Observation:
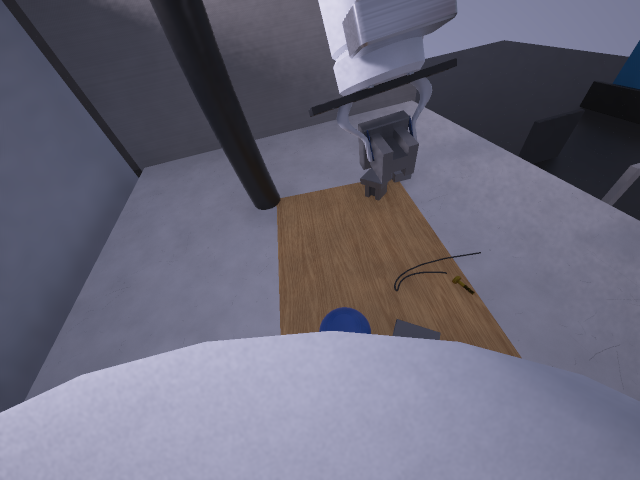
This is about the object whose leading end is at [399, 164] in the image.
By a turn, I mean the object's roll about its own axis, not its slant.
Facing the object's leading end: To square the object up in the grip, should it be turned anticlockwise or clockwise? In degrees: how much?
0°
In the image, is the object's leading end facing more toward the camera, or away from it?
Toward
